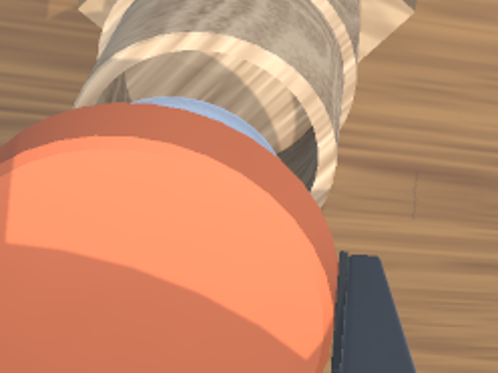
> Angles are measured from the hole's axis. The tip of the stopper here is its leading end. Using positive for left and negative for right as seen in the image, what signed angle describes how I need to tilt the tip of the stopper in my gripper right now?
2°
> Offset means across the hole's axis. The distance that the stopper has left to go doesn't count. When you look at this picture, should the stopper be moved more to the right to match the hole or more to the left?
right
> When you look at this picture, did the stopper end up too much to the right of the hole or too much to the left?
left
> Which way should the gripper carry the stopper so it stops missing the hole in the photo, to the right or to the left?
It should carry it to the right.
